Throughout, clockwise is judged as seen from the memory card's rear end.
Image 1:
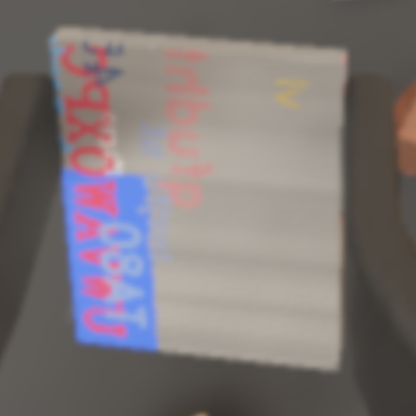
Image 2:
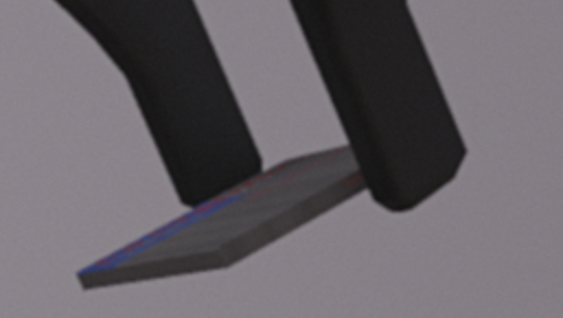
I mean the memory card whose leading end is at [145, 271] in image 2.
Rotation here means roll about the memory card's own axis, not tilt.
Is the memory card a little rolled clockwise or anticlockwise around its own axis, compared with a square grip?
Clockwise
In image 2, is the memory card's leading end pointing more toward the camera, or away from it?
Toward
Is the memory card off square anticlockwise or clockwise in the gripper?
Clockwise
